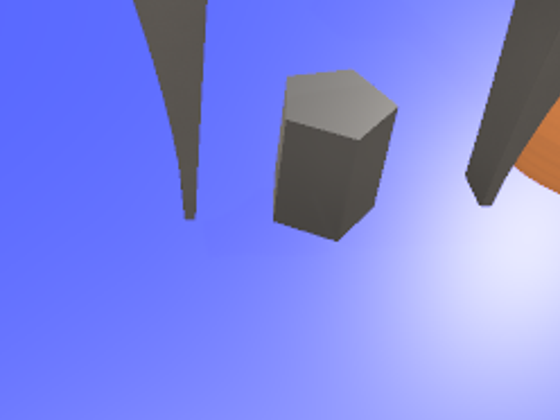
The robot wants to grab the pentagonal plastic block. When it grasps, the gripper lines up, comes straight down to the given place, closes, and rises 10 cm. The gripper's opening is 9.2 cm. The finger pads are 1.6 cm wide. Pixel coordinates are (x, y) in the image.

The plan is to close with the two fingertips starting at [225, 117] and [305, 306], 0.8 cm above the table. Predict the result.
A finger catches its edge, and pushes it aside.
